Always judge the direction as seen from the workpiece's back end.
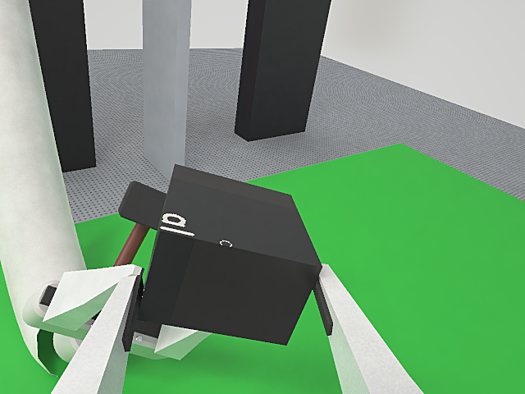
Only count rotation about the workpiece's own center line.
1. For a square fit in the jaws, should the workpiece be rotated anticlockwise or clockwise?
anticlockwise
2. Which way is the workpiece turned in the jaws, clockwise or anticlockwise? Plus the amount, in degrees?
clockwise, 18.9 deg
